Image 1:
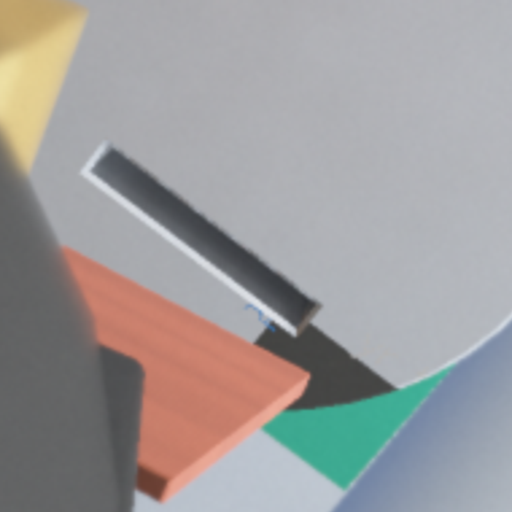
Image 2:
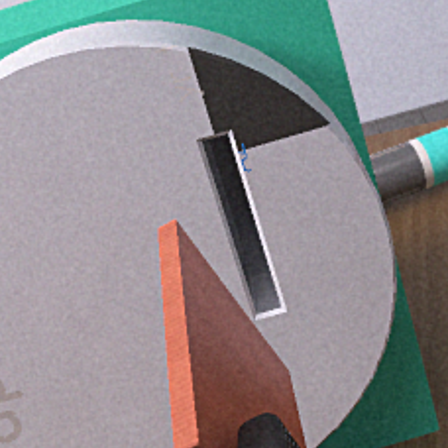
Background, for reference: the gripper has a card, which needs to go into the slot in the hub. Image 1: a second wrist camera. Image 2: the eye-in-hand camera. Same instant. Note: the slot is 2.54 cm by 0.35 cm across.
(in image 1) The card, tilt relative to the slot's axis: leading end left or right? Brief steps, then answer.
Leading end at [183, 319]
10 mm back along its center line: [138, 344]
If it were straight, that would be at [158, 358]
The difference has a component of 18.8 px left
At about 12.31 px/mm, that's 18.8 / 12.31 = 1.5 mm
Its tail end leans asin(1.5 / 10) = 9° that way, so its leading end points right
Answer: Right
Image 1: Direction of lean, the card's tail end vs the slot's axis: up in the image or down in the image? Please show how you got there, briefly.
Leading end at [183, 319]
10 mm back along its center line: [138, 344]
If it were straight, that would be at [158, 358]
The difference has a component of 13.6 px up in the image
At about 11.67 px/mm, that's 13.6 / 11.67 = 1.2 mm
Its tail end leans asin(1.2 / 10) = 7° that way, so its leading end points down in the image
Answer: Up
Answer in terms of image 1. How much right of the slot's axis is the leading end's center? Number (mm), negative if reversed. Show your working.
Leading end at [183, 319], slot at [203, 240]
Gap along the axis ≈ 25.3 mm
Pushed straight in, it lands at [237, 238]
Its miss has a component of 34.0 px right
Scale that way ≈ 10.07 px/mm
Offset = 34.0 / 10.07 = 3.4 mm
Answer: 3.4
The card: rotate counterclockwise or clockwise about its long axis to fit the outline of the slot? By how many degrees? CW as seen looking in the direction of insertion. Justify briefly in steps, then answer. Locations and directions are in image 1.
Across its leading end, its midline runs from [61, 255] to [306, 384]
Matched to the slot, that would run from [77, 227] to [289, 411]
So it's rolled about 14° counterclockwise
Answer: Clockwise, 14 deg
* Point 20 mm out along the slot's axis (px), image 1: [158, 302]
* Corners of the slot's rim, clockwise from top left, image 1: [107, 145], [316, 305], [295, 330], [87, 172]
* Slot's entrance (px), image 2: [243, 228]
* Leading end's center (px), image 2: [226, 302]
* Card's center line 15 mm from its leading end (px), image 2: [241, 396]
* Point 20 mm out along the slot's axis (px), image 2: [251, 295]
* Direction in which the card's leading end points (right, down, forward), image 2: [-0.10, -0.38, 0.92]
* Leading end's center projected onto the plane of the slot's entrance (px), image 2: [220, 216]
